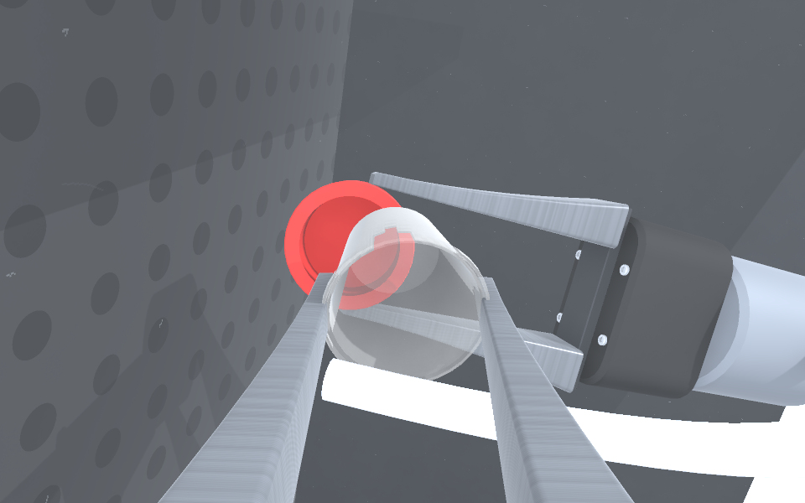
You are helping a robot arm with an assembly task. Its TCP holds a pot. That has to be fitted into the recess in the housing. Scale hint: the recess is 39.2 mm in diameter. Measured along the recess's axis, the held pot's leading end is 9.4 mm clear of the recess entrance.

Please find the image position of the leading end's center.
[393, 252]
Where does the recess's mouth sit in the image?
[349, 246]
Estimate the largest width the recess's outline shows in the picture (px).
101 px
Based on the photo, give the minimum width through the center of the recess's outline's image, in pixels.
99 px
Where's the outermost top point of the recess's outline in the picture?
[349, 196]
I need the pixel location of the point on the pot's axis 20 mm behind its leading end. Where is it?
[398, 276]
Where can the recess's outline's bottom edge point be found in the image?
[350, 295]
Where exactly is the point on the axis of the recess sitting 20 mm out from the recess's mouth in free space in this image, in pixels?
[347, 253]
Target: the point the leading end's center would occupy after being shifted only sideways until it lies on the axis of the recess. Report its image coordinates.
[348, 249]
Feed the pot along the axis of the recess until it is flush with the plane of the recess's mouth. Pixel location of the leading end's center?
[392, 248]
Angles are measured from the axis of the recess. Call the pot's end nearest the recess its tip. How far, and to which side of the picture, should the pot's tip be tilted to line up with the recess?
3° to the right
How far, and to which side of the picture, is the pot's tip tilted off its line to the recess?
3° to the left
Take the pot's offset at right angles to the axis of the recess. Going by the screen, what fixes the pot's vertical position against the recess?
Bring it higher
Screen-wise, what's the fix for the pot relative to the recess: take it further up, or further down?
Take it further up on the screen.
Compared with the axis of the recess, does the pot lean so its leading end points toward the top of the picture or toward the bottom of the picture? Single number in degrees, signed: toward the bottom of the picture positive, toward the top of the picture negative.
-17
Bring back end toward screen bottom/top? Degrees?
Toward screen top, 17°
